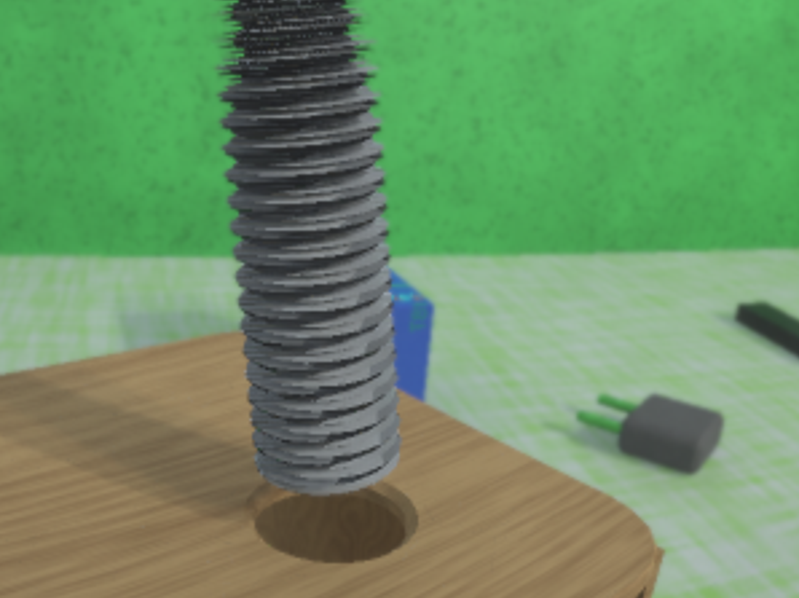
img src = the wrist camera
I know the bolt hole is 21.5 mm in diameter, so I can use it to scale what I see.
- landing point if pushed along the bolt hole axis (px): [324, 512]
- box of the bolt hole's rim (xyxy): [253, 474, 408, 557]
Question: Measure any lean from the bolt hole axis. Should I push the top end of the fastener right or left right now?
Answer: Right
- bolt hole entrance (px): [331, 512]
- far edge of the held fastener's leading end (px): [330, 429]
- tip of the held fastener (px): [328, 460]
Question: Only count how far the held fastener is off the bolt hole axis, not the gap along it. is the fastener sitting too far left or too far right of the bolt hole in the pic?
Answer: too far left
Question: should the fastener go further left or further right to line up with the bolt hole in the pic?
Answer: further right
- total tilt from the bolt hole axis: 8 deg
